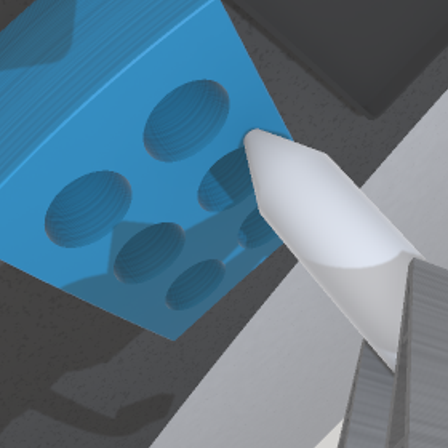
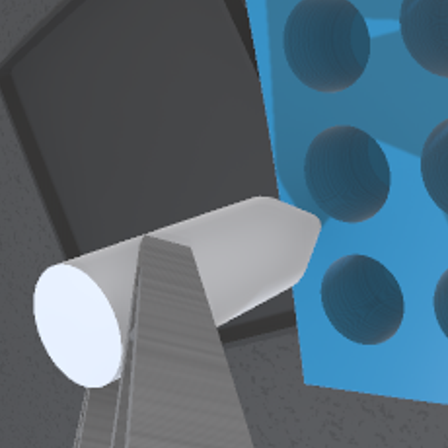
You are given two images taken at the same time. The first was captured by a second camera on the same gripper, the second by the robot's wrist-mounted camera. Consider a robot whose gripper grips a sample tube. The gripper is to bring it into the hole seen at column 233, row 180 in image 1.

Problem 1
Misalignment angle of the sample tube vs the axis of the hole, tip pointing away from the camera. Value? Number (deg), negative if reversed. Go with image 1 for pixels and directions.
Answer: -1.1
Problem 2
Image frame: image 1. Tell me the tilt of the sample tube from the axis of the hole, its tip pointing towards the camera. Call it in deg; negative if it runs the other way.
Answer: 1.1
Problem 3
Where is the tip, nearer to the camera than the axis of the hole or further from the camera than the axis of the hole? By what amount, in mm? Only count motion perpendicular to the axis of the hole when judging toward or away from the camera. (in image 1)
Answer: 13 mm nearer
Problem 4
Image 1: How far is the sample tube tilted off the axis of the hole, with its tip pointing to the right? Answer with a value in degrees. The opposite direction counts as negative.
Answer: 1.4
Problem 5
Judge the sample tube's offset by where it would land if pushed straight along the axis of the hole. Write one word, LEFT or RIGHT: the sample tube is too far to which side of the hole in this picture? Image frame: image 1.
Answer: RIGHT
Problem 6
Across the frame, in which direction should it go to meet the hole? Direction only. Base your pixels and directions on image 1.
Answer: left
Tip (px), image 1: [252, 137]
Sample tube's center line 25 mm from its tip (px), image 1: [300, 192]
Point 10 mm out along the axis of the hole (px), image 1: [250, 200]
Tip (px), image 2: [311, 224]
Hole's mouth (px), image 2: [346, 174]
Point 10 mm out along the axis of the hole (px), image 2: [327, 181]
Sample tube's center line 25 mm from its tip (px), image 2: [261, 246]
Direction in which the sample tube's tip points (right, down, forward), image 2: [0.69, -0.25, 0.68]
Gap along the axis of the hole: 2 mm
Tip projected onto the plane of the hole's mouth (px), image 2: [314, 223]
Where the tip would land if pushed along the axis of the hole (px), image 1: [249, 133]
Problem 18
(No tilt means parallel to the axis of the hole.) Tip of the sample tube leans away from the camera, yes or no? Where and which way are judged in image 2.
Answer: Yes
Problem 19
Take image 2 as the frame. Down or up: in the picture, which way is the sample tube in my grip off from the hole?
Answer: down
